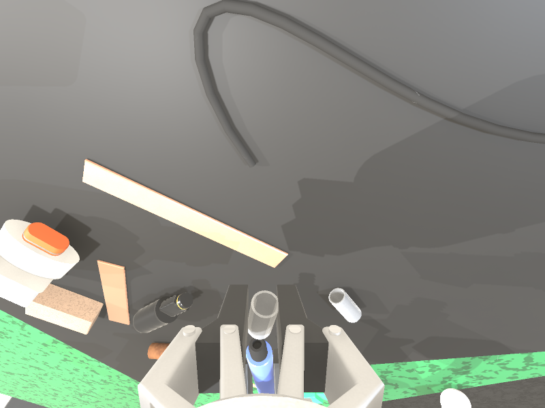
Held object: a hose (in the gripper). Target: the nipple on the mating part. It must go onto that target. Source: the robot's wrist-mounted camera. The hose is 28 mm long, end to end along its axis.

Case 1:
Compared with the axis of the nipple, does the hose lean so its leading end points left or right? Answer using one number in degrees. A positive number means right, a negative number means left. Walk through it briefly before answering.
Leading end at [259, 326]
20 mm back along its center line: [263, 310]
If it were straight, that would be at [255, 308]
The difference has a component of 7.2 px right
At about 2.11 px/mm, that's 7.2 / 2.11 = 3.4 mm
Its rear end leans asin(3.4 / 20) = 10° that way, so its leading end points left
Answer: -10
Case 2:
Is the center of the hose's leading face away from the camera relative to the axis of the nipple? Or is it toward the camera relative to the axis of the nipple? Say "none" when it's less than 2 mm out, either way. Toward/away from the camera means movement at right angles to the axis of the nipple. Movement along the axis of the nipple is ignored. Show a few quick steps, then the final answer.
Leading end at [259, 326], nipple at [256, 344]
Gap along the axis ≈ 18.9 mm
Pushed straight on, it lands at [262, 340]
Its miss has a component of 1.9 px away from the camera
Scale that way ≈ 1.8 px/mm
Offset = 1.9 / 1.8 = 1.1 mm
Answer: none
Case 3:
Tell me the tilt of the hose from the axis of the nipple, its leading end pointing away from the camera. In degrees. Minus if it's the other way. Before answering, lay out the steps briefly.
Leading end at [259, 326]
20 mm back along its center line: [263, 310]
If it were straight, that would be at [255, 308]
The difference has a component of 3.5 px toward the camera
At about 1.98 px/mm, that's 3.5 / 1.98 = 1.8 mm
Its rear end leans asin(1.8 / 20) = 5° that way, so its leading end points away from the camera
Answer: 5
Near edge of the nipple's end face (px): [258, 351]
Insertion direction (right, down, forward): [0.07, 0.72, 0.69]
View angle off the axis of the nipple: 21 degrees
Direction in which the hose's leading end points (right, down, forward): [-0.12, 0.69, 0.72]
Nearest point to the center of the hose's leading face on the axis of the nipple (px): [253, 330]
